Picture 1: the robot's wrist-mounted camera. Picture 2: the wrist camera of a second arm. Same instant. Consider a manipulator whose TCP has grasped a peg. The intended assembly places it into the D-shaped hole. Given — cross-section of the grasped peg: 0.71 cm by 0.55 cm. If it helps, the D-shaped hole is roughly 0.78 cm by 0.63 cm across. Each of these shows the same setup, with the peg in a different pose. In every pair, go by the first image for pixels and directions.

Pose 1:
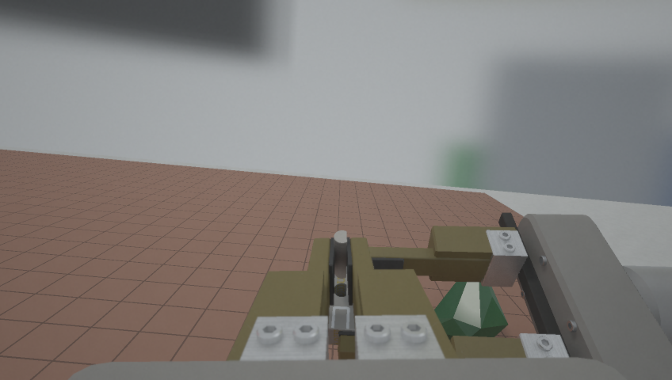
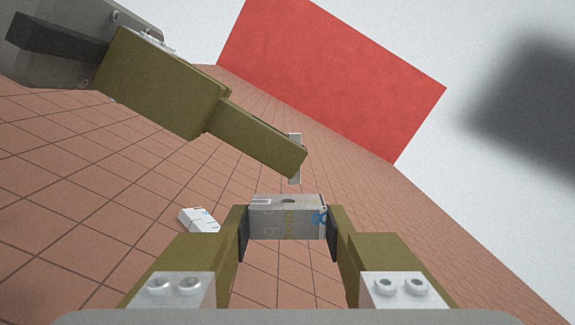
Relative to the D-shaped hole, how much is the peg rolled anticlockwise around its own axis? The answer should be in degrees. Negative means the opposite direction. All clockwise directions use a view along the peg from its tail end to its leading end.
4
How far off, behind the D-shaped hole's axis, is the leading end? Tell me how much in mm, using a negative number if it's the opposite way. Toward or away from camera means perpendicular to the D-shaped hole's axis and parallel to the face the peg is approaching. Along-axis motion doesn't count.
4
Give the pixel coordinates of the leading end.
[341, 272]

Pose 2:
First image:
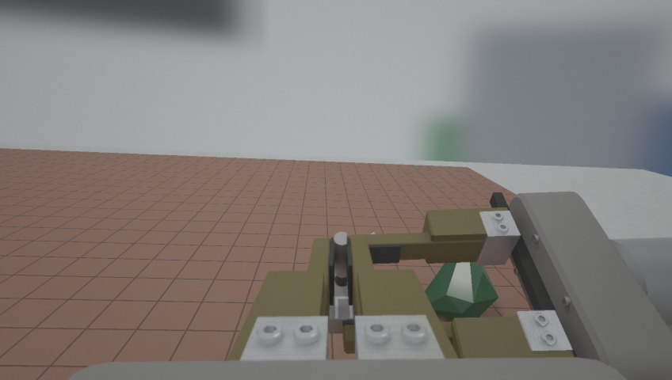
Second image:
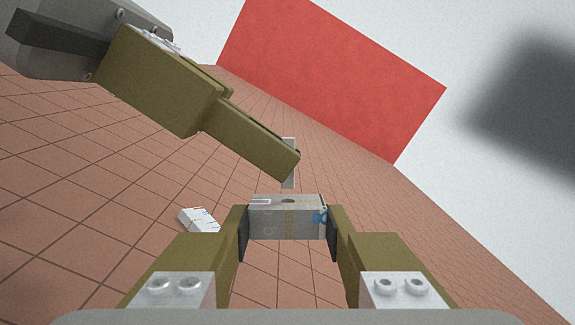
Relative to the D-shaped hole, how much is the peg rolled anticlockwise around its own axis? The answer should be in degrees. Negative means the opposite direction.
0
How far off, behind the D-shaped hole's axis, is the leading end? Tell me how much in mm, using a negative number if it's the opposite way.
0
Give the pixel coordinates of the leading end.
[342, 271]
